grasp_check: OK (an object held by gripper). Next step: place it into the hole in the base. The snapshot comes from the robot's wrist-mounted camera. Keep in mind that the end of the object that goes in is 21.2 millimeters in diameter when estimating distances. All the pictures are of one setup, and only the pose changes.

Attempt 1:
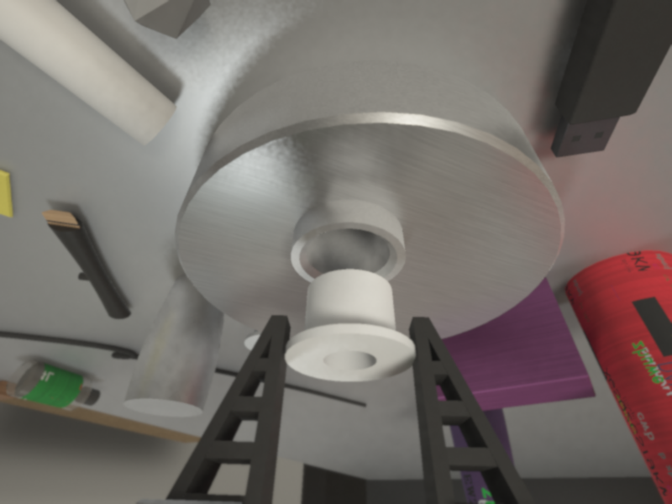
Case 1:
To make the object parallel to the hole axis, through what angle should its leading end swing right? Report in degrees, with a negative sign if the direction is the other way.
0.0
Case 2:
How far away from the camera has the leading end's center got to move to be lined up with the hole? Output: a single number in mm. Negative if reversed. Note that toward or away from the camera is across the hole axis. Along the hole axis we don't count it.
-0.5
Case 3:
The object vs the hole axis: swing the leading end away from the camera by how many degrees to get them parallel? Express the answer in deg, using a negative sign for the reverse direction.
-0.3
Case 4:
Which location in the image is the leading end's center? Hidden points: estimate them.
[349, 293]
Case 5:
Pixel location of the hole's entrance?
[347, 261]

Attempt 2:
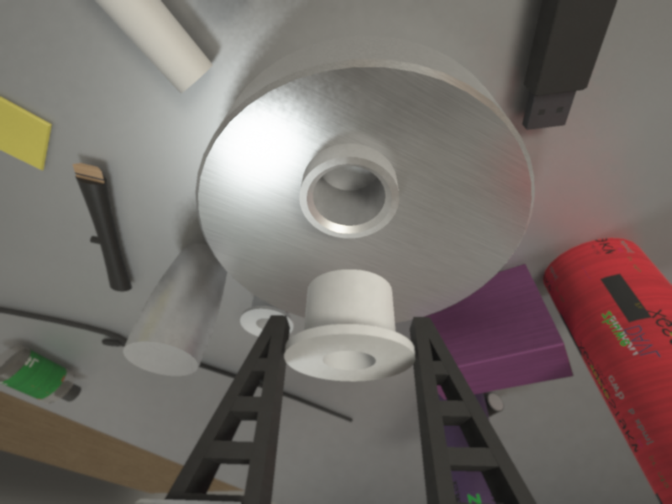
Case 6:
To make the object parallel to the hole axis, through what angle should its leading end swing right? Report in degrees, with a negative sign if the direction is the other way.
0.6
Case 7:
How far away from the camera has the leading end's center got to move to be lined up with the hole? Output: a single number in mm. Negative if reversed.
-4.9
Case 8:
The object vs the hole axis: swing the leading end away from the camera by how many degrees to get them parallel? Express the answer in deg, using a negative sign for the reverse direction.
7.3
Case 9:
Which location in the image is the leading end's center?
[349, 293]
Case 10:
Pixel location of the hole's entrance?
[348, 201]

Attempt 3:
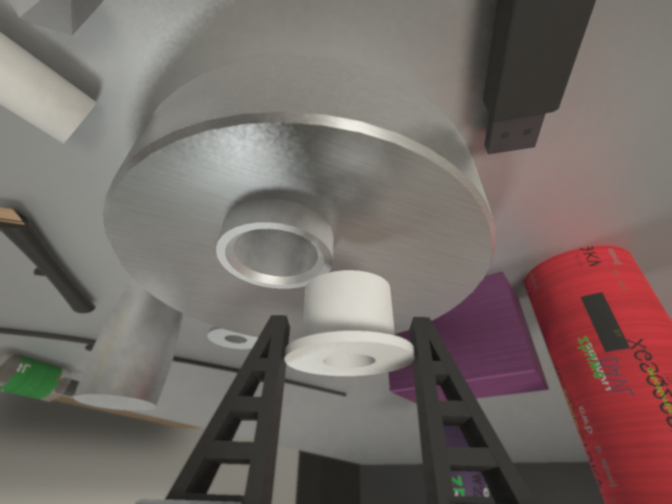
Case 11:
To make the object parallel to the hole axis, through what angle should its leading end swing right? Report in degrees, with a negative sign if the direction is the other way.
1.5
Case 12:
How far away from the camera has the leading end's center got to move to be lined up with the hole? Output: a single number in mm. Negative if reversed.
2.0
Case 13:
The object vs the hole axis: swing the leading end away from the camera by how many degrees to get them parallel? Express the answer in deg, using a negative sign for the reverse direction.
3.2
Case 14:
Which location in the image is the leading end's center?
[347, 291]
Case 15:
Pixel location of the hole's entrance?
[275, 260]

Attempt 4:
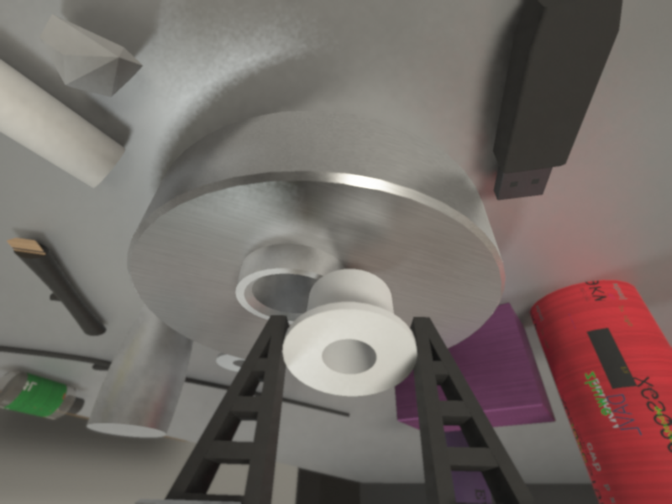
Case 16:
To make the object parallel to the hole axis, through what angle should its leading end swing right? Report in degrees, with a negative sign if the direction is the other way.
-2.4
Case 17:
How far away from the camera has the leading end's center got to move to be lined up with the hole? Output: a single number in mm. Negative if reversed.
6.8
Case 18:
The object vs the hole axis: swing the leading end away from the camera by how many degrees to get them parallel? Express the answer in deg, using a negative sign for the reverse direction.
-17.2
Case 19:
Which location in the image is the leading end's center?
[350, 301]
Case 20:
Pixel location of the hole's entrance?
[292, 300]
